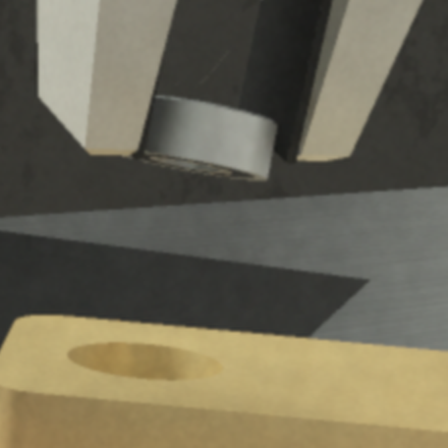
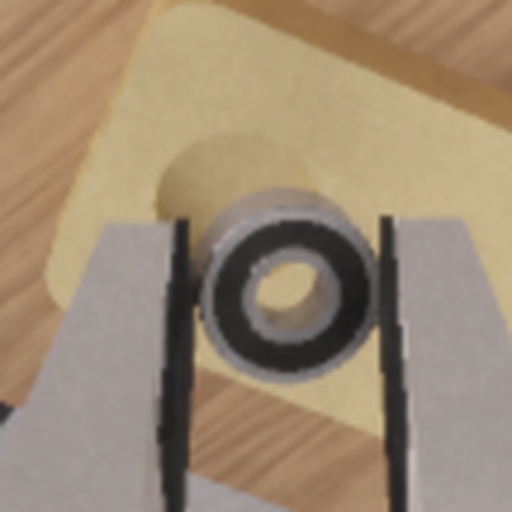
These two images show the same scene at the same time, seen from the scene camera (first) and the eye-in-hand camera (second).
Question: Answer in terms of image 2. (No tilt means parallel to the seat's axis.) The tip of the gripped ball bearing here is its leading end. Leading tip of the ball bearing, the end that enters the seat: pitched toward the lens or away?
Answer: Away

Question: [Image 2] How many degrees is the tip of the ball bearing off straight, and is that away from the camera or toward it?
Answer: 9°, away from the camera

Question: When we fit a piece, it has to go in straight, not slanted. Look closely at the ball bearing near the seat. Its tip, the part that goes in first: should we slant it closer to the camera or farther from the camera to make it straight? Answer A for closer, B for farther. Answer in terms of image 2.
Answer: A

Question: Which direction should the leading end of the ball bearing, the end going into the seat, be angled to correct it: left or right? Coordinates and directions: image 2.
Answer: right

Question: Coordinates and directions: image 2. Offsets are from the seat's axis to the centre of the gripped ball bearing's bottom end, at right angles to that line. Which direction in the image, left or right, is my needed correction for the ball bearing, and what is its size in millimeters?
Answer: Left, 4.8 mm

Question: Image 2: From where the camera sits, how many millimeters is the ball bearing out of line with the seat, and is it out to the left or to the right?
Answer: 4.8 mm, to the right

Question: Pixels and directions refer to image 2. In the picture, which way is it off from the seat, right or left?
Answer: right

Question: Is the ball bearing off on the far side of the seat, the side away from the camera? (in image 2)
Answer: No

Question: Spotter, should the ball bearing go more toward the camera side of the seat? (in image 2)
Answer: No

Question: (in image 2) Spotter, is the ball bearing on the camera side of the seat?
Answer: Yes
